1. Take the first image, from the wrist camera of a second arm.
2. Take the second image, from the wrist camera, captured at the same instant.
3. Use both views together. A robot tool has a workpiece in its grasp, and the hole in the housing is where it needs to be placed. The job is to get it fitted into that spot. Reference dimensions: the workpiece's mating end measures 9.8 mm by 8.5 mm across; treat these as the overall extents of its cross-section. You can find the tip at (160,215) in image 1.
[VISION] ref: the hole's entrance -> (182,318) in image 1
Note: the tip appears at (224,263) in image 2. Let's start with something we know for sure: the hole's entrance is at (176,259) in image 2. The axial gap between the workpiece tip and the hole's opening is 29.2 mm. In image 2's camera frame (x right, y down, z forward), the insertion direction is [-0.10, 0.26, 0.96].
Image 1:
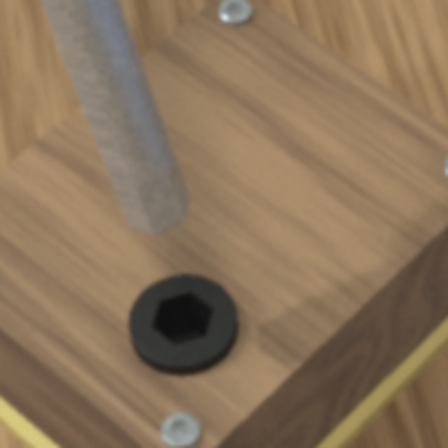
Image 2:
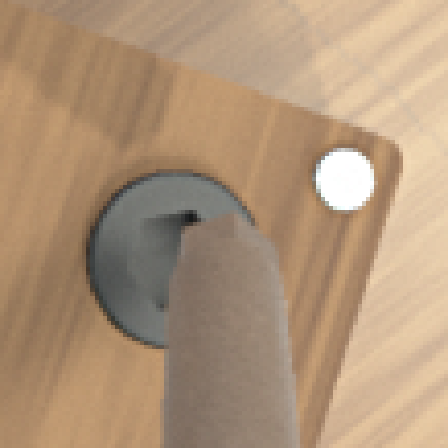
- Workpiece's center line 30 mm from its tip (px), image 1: (100,53)
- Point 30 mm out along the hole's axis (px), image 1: (165,207)
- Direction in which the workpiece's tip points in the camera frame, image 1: [0.18, 0.73, 0.66]
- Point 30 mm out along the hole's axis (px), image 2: (214,259)
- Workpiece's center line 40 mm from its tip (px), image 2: (229,410)
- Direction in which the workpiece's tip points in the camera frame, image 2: [0.02, 0.00, 1.00]
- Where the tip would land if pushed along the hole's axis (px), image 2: (187,262)
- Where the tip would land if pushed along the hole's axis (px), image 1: (178,322)
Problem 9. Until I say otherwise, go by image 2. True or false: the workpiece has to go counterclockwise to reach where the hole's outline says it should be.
False.
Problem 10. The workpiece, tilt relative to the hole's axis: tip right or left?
Right
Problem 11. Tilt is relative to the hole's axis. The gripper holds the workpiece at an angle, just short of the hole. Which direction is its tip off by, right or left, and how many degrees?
Right, 6.6 degrees
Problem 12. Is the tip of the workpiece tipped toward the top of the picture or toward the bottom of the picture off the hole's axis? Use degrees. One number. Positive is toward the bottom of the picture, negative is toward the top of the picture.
-15.0
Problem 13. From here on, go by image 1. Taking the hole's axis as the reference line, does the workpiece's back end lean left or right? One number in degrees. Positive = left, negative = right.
8.7
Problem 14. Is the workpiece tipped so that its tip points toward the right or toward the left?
Its tip points toward the right.
